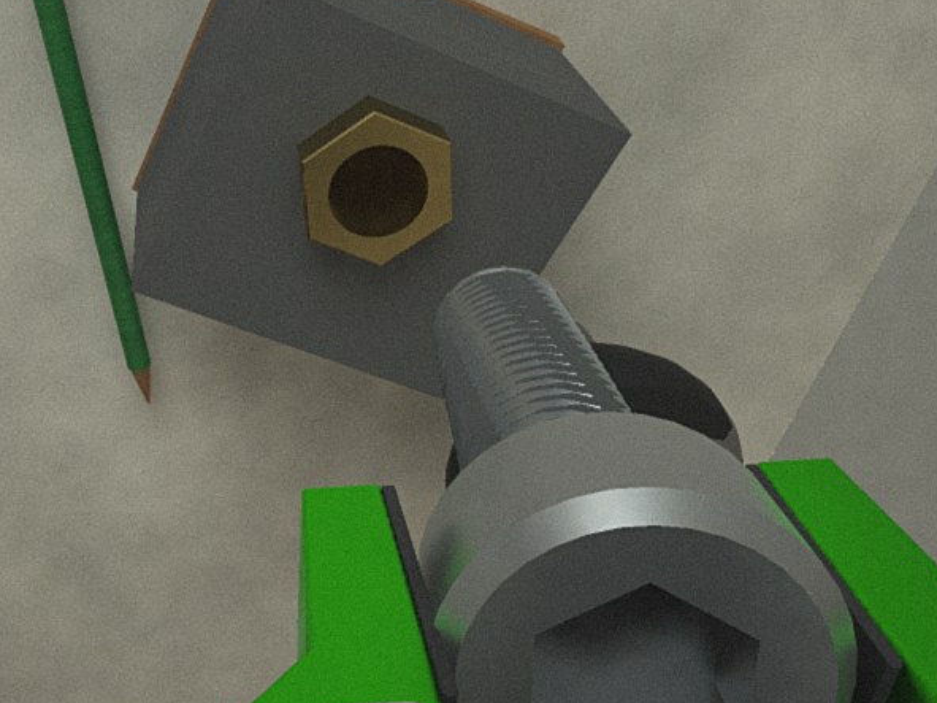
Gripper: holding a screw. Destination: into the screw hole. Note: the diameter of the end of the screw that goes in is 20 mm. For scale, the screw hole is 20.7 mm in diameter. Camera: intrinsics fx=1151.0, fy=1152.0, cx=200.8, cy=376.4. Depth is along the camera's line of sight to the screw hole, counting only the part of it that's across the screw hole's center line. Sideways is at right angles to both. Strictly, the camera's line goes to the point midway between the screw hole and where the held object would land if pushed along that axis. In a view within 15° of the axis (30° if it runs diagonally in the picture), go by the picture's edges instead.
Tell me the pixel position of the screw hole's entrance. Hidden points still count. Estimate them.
(378, 192)
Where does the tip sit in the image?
(499, 328)
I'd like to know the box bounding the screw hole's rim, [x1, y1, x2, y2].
[328, 145, 428, 237]
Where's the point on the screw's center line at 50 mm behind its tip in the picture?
(551, 462)
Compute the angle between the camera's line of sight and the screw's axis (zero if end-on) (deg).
18 degrees
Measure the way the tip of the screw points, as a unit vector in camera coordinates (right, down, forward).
[0.13, -0.33, 0.94]
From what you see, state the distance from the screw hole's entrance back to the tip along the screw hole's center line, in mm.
72 mm
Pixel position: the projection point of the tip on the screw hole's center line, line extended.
(448, 392)
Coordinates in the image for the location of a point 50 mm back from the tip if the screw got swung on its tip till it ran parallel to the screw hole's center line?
(605, 561)
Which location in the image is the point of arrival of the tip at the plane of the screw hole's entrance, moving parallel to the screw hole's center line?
(414, 139)
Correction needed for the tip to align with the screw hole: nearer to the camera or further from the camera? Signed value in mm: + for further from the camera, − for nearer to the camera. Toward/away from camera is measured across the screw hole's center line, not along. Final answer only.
8
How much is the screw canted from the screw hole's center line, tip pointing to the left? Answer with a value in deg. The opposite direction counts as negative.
-2
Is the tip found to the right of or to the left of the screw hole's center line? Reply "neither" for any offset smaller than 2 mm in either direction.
right
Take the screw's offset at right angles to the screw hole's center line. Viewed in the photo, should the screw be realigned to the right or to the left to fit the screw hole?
Left
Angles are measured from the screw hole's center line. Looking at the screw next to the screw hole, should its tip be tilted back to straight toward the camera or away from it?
Its tip should be tilted back toward the camera.
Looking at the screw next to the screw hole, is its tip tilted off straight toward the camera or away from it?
Its tip is tilted off away from the camera.
